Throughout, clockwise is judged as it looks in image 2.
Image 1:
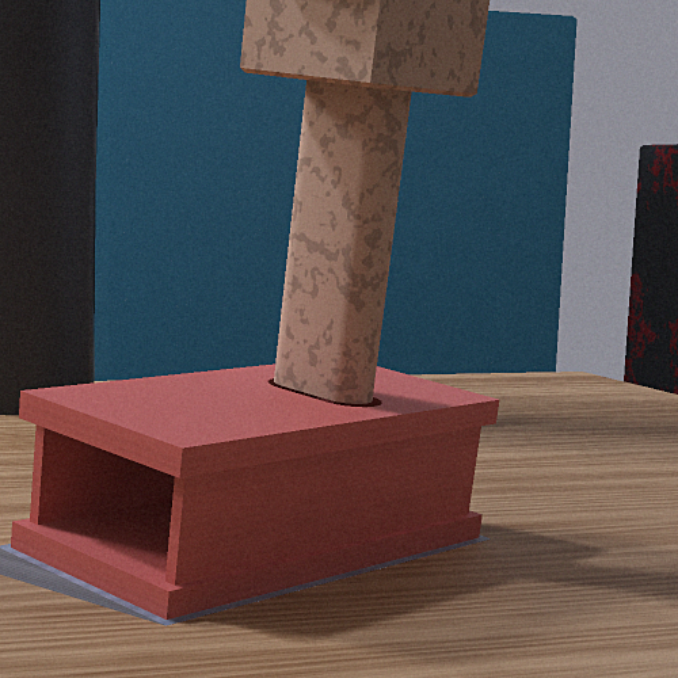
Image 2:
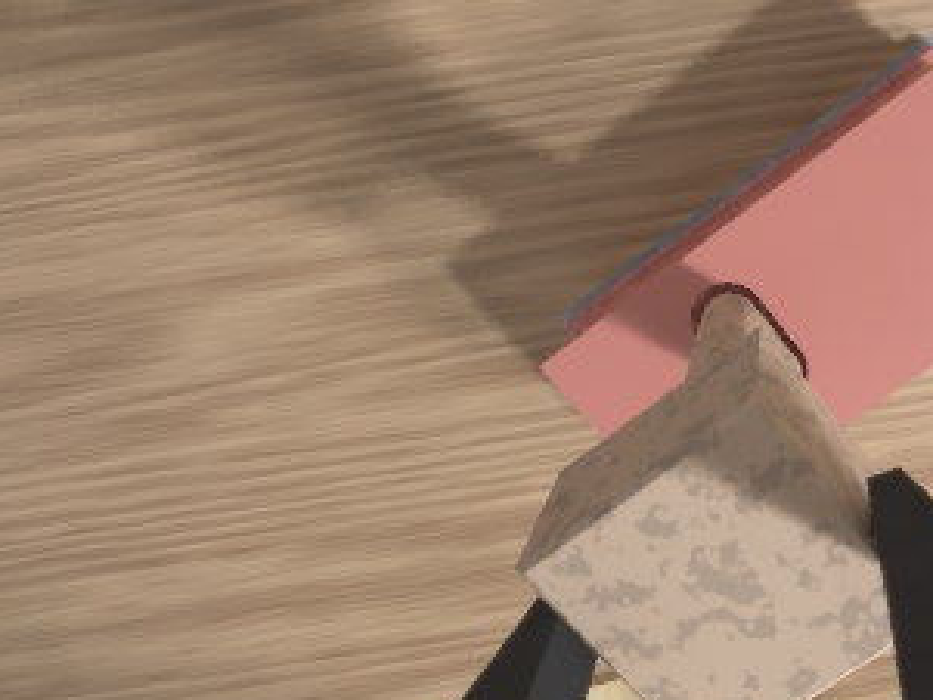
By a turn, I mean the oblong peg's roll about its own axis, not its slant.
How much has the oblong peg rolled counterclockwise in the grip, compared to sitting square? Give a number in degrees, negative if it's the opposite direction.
16
